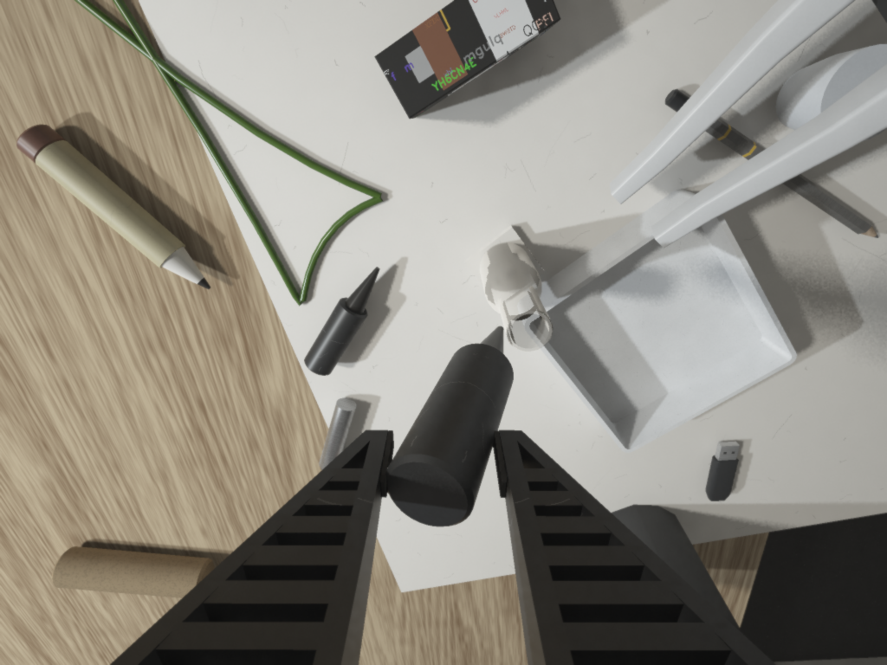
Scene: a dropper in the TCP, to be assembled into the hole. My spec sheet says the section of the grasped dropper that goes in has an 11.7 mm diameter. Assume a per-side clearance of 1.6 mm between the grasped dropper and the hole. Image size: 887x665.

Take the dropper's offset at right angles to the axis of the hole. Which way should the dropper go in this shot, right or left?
It should go right.
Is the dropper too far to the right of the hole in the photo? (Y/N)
N
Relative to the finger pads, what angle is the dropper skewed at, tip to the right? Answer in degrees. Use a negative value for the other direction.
17
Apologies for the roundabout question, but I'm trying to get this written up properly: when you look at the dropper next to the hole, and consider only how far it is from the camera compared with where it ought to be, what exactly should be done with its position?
Move it farther from the camera
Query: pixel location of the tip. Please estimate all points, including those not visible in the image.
(500, 329)
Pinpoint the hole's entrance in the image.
(529, 331)
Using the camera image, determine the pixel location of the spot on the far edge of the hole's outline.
(534, 347)
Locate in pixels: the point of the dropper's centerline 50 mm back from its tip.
(458, 422)
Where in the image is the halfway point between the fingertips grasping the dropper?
(443, 438)
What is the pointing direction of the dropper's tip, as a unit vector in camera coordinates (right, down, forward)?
[0.29, -0.43, 0.85]
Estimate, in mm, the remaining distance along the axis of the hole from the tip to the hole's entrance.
26.6 mm
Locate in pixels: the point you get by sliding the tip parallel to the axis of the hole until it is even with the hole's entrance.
(492, 298)
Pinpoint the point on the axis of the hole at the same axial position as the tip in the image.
(542, 365)
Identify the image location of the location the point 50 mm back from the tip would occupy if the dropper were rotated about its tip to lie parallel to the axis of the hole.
(524, 424)
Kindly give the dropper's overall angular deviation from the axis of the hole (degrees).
17°
